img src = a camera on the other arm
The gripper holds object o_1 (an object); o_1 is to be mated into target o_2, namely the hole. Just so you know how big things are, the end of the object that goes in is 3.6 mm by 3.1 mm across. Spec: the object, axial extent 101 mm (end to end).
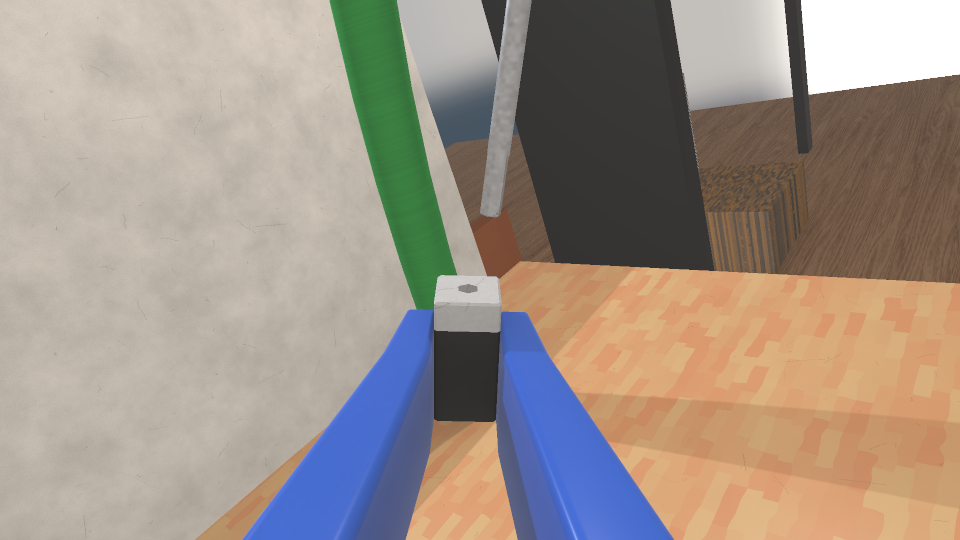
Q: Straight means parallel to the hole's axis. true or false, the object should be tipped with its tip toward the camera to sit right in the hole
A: false

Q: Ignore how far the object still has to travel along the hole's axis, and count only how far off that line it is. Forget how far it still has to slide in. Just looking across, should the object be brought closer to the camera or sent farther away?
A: farther away

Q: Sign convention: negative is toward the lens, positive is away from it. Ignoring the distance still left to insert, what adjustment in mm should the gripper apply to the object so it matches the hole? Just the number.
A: 1.3

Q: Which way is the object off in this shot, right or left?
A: It's off to the right.

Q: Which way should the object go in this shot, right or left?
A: It should go left.

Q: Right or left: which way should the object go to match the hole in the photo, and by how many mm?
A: Left, 3.3 mm

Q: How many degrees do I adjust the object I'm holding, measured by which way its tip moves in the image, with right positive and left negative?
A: 5°
